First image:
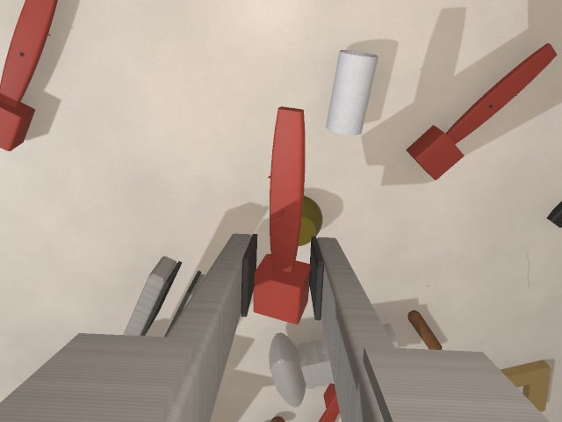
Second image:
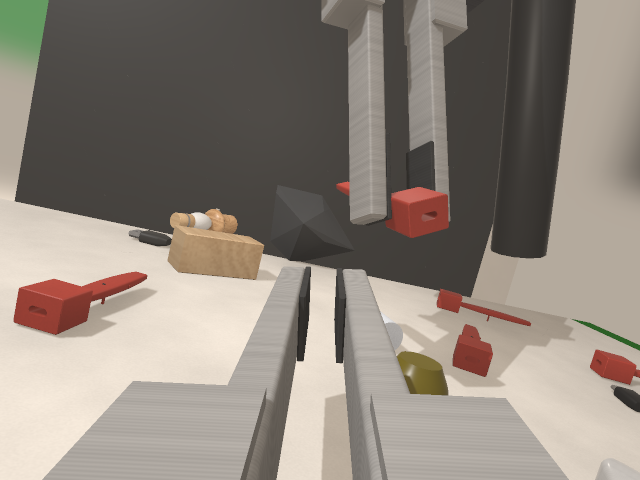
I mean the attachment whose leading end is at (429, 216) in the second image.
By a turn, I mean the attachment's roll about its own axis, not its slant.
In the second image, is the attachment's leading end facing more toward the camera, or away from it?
Toward
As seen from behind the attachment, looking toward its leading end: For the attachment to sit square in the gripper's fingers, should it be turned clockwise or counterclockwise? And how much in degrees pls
Counterclockwise, 17.6 degrees
